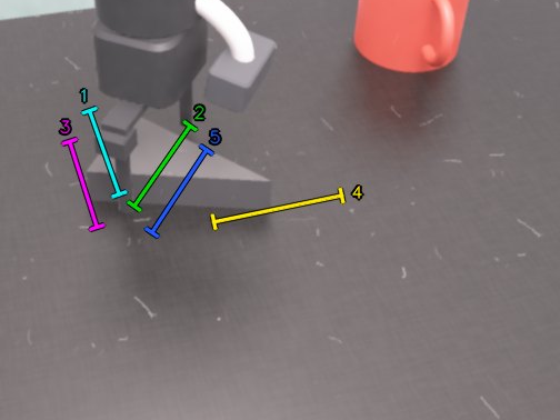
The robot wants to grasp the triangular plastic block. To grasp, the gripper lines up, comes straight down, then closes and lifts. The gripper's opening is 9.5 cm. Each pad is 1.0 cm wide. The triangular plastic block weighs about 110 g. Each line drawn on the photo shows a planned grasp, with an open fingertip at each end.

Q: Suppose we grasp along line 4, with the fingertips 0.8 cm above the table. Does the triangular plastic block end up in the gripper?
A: No.
